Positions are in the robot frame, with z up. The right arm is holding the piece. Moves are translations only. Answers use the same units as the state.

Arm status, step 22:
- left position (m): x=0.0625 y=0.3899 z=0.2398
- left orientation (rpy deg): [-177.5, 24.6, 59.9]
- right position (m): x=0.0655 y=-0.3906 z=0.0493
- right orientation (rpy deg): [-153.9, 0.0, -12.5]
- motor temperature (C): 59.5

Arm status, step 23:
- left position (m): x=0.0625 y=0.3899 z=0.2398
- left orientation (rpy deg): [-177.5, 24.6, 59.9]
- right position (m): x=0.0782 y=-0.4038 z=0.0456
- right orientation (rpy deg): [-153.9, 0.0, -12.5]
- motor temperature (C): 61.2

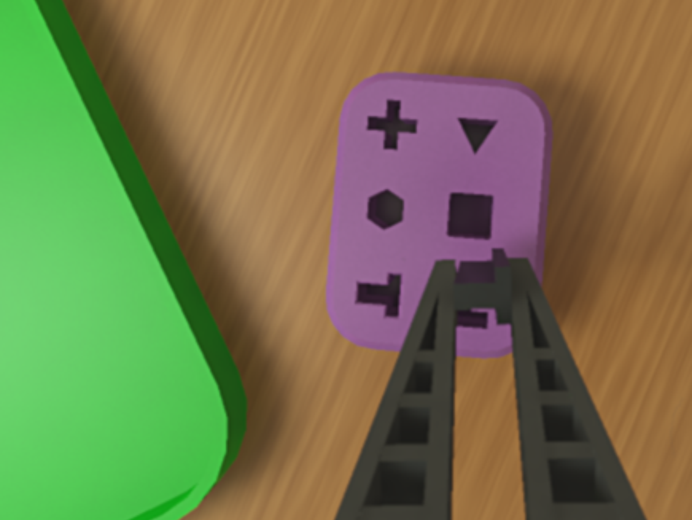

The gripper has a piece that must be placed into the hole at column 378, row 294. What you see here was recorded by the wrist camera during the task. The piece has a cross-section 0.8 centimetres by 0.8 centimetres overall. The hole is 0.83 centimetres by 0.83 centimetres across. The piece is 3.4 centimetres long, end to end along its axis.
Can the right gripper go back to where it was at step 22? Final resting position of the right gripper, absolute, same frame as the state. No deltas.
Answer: x=0.0655 y=-0.3906 z=0.0493
